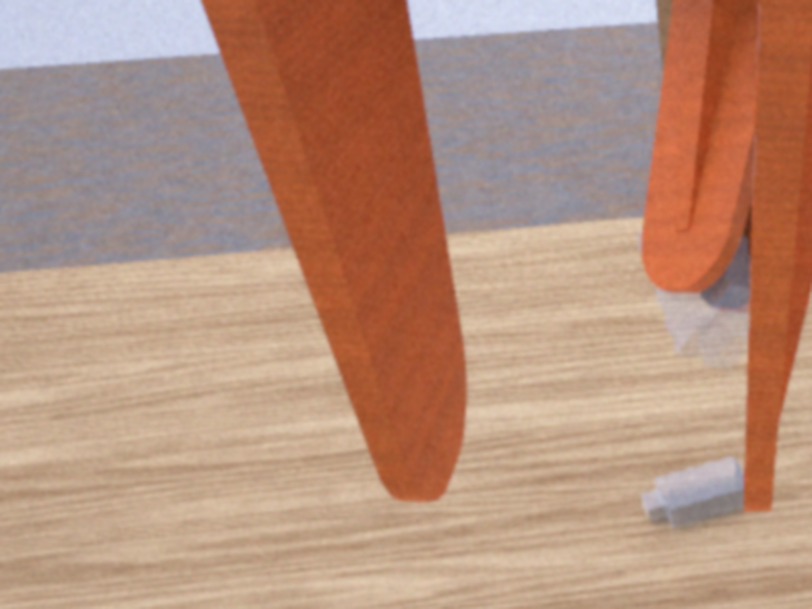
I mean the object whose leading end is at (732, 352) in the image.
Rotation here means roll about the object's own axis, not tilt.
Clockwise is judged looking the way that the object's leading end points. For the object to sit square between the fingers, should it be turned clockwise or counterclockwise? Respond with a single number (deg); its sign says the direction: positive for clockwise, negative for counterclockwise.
-7

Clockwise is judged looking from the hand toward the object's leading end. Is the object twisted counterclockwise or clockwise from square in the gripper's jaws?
clockwise

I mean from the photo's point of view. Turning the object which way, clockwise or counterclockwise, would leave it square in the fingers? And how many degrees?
clockwise, 7 deg
